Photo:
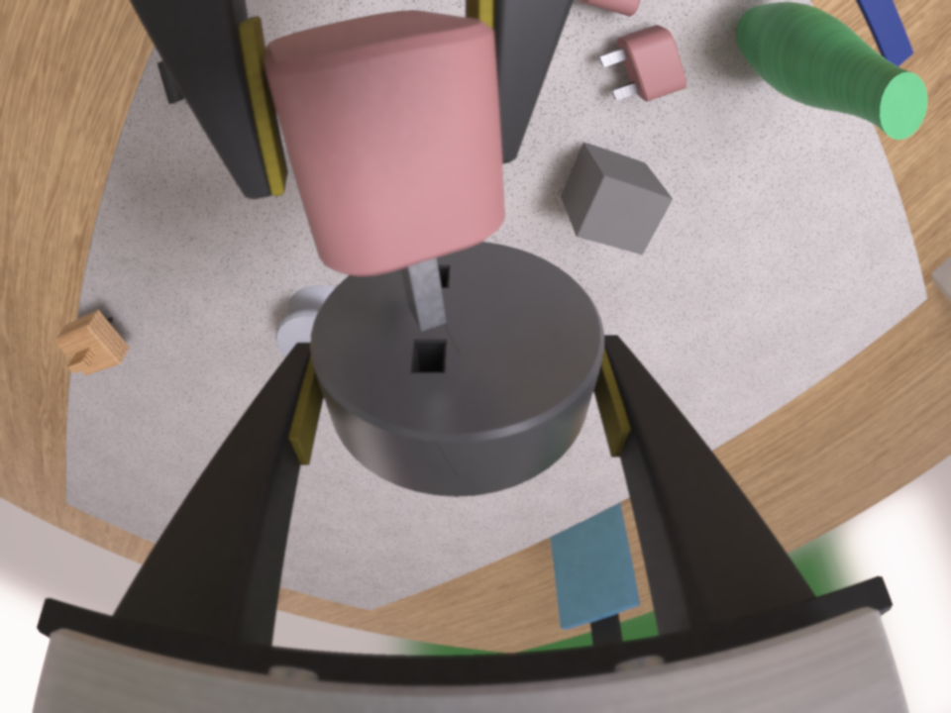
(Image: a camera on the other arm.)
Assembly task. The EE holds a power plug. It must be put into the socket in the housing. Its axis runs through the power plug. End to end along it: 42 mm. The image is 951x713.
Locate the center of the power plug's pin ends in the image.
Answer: (406, 280)

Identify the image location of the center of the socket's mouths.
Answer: (432, 312)

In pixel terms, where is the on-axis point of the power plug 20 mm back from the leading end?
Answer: (385, 174)

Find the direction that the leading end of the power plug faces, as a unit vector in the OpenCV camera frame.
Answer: [0.09, 0.71, 0.70]

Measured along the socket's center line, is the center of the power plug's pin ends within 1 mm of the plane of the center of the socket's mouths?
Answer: No

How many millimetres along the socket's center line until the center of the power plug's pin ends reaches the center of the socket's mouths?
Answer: 7.2 mm

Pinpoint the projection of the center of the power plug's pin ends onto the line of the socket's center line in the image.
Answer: (430, 280)

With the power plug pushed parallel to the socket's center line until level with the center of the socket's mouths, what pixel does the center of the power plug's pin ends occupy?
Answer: (409, 312)

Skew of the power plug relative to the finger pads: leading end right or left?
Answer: Right

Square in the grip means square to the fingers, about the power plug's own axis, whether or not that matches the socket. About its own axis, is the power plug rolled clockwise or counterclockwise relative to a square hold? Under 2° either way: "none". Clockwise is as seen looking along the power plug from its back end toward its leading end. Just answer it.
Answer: Counterclockwise

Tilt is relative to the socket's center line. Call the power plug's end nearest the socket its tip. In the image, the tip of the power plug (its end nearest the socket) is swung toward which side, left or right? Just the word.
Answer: right

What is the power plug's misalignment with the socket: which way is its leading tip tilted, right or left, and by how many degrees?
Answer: Right, 5 degrees

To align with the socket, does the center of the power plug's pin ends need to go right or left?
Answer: Right

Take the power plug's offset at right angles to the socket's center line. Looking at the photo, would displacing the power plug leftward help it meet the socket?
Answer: No

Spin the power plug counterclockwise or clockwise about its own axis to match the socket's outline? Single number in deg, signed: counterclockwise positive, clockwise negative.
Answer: -23

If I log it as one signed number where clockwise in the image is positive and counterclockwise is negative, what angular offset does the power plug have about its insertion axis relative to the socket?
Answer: -23°
